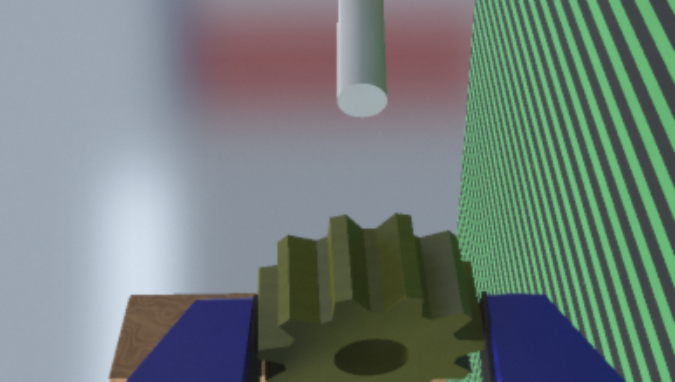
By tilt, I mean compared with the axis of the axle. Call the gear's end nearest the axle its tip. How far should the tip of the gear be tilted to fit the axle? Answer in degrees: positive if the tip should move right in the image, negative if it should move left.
+3.7°

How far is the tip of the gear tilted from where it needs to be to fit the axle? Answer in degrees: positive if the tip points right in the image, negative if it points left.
-3.7°

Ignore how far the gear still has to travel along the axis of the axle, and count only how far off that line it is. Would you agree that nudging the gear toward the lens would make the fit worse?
Yes

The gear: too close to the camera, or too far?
Too close

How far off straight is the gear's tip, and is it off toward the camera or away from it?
2.1°, away from the camera
